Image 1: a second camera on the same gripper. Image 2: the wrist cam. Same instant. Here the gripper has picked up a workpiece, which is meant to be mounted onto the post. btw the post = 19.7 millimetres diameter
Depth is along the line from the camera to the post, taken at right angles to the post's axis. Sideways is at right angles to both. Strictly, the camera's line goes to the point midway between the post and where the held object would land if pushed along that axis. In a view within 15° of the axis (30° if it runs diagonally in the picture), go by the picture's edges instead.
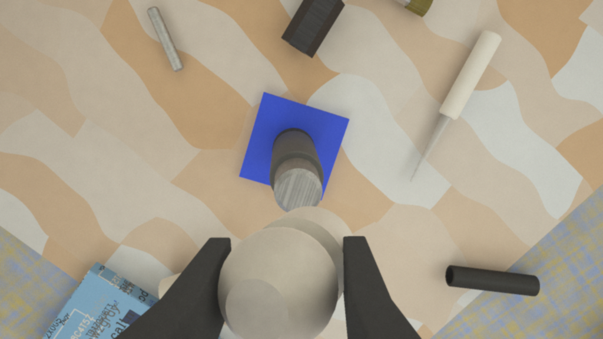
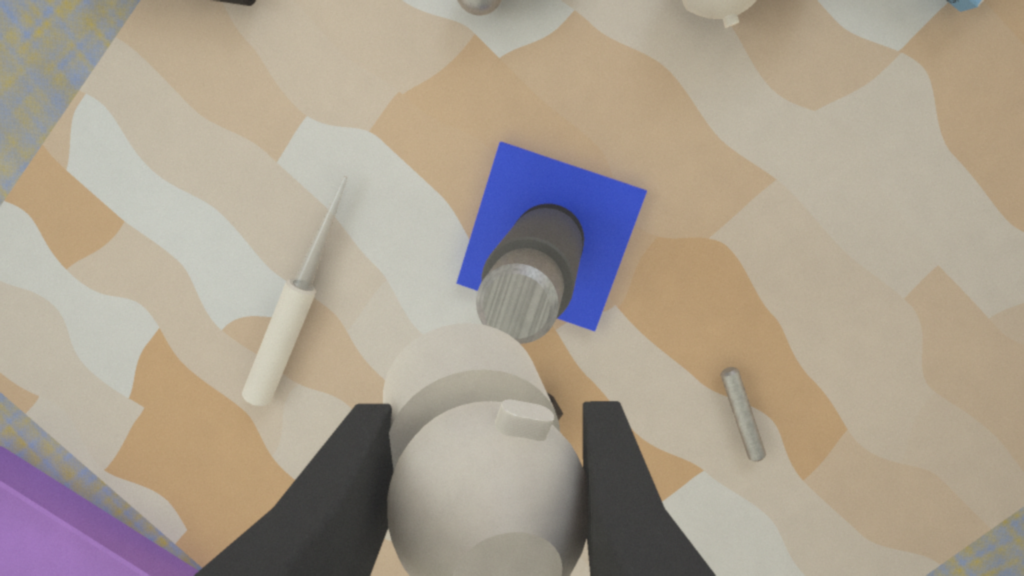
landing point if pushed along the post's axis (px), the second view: (506, 306)
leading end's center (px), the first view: (312, 250)
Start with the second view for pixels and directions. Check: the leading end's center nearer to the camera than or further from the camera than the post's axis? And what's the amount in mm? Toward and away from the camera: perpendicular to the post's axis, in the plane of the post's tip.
further, 1.0 mm
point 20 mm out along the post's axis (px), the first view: (300, 210)
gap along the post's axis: 53.0 mm
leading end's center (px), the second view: (461, 392)
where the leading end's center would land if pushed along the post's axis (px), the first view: (303, 193)
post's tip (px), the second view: (515, 306)
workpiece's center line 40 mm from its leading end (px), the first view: (258, 309)
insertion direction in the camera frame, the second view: [0.13, -0.24, 0.96]
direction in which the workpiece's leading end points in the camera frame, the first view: [0.28, -0.10, 0.95]
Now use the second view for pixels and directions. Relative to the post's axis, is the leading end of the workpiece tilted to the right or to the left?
left
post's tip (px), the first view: (298, 193)
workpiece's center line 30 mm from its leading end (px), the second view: (491, 513)
